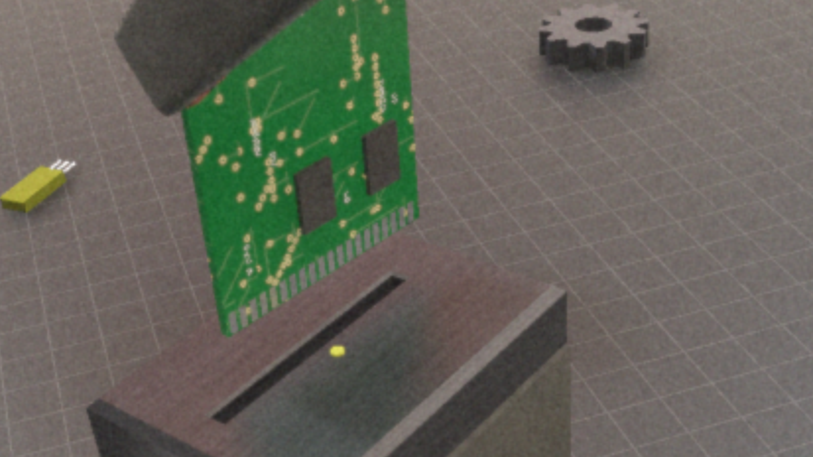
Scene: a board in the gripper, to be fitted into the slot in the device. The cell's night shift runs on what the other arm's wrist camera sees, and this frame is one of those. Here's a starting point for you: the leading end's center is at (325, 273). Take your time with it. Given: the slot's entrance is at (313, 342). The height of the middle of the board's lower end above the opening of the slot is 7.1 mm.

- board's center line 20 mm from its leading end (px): (312, 159)
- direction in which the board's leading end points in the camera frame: [0.08, 0.79, 0.61]
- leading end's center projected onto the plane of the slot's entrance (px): (330, 310)
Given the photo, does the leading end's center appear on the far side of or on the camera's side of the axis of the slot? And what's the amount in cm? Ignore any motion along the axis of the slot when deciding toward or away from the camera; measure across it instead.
0.78 cm to the far side
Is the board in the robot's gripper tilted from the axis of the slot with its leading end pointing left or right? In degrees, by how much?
1° left
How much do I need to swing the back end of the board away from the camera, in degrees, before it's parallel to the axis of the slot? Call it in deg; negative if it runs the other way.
+1
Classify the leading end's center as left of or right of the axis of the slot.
right
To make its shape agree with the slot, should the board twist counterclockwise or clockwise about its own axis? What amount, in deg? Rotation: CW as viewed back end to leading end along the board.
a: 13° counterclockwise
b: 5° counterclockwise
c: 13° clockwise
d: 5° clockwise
b
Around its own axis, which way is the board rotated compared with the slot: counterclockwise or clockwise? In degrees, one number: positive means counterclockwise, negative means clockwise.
-5
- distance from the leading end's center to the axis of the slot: 0.84 cm
